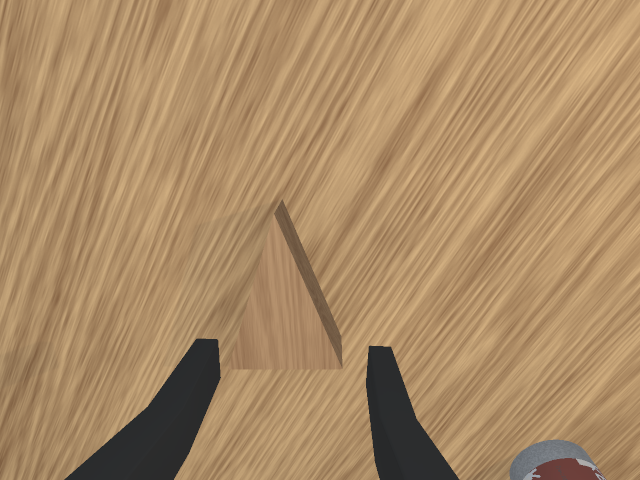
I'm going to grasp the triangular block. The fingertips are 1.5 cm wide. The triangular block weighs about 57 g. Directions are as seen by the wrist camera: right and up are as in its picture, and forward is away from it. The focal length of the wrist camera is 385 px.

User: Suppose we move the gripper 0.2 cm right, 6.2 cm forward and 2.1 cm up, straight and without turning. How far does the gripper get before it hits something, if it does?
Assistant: All the way
